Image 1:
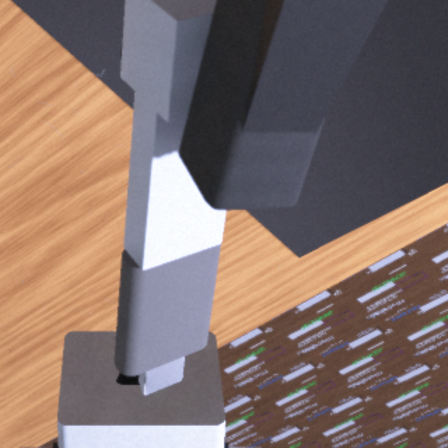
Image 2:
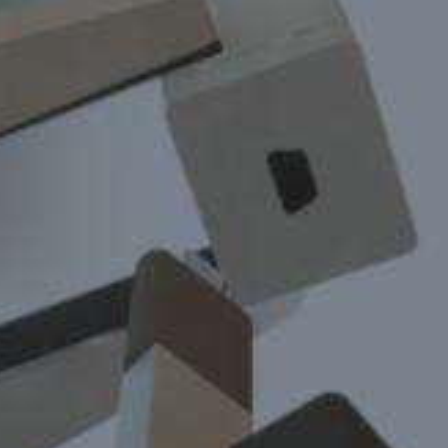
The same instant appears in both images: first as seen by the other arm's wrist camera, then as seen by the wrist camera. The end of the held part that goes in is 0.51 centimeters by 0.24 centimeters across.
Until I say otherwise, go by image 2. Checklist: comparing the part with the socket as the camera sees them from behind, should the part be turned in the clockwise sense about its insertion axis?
Yes
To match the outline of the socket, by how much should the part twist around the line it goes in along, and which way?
Clockwise, 30°.
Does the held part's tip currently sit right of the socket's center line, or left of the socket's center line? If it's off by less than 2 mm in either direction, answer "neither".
left
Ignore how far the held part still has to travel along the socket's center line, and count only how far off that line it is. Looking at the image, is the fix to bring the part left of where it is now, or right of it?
The fix is to bring it right.
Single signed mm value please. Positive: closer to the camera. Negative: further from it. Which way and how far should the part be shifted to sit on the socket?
3.1
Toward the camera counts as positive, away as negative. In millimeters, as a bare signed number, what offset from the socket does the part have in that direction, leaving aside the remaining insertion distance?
-3.1
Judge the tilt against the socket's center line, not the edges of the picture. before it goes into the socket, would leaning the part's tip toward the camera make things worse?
yes
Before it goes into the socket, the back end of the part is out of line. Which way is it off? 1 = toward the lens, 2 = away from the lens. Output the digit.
2
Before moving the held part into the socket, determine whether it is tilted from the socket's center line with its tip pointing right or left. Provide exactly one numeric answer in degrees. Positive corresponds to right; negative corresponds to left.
5
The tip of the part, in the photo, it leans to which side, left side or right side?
right
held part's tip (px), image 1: [158, 381]
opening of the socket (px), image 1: [140, 375]
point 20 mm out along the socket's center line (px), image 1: [141, 241]
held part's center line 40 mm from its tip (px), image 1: [191, 74]
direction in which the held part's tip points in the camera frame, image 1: [-0.06, 0.84, 0.54]
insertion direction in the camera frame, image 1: [0.00, 0.89, 0.45]
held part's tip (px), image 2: [196, 270]
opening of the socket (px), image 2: [293, 179]
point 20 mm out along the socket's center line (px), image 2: [318, 270]
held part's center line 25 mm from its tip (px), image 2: [185, 434]
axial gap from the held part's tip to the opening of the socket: 7.8 mm
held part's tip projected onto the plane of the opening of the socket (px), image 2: [192, 235]
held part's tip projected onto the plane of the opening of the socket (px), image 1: [157, 433]
